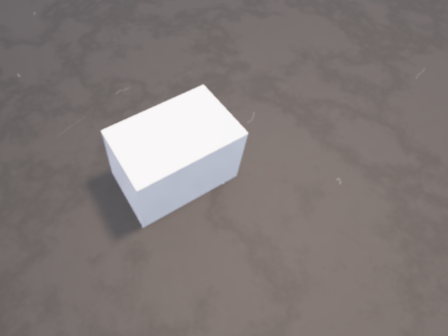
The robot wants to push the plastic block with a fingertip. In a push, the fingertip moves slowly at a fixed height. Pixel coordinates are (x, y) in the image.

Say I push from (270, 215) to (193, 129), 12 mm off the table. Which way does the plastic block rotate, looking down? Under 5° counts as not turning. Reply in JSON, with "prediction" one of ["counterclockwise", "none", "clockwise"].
{"prediction": "counterclockwise"}
